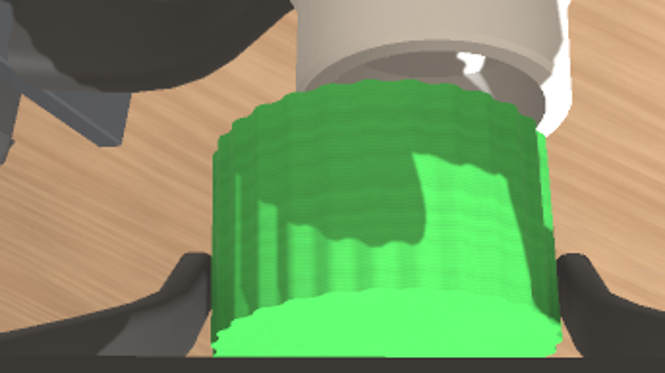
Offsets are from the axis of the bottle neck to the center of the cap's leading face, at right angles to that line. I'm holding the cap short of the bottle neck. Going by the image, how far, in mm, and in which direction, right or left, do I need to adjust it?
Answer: 6.0 mm, right
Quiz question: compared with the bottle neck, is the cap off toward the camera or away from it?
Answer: Away from it
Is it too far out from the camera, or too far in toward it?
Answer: Too far out from the camera, 4.4 mm.
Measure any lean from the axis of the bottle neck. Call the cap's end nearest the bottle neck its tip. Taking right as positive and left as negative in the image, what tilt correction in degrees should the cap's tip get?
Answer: 2°
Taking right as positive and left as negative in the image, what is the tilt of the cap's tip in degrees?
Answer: -2°
